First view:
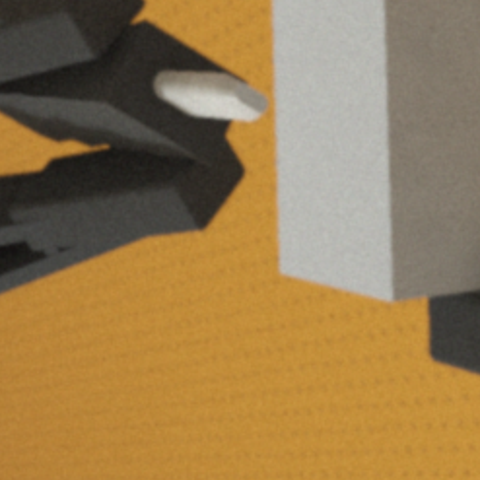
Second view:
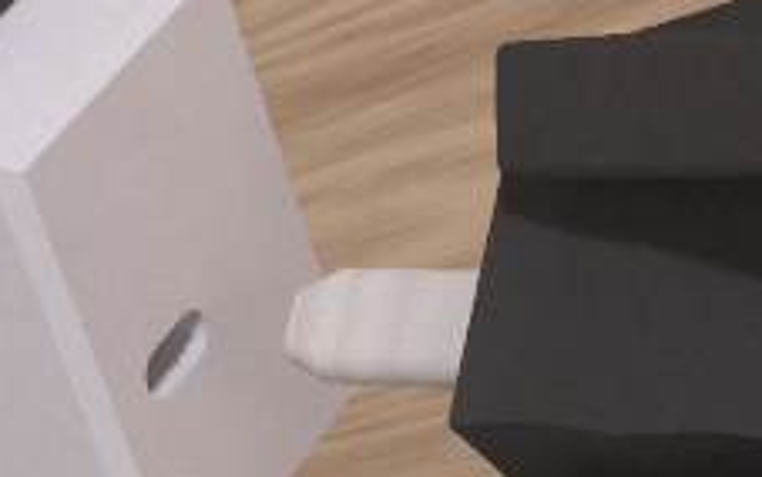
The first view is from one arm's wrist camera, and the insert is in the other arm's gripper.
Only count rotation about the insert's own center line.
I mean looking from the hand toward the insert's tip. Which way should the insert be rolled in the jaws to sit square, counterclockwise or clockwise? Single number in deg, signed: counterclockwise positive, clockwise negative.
27
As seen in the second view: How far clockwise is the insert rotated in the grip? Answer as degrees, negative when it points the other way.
27
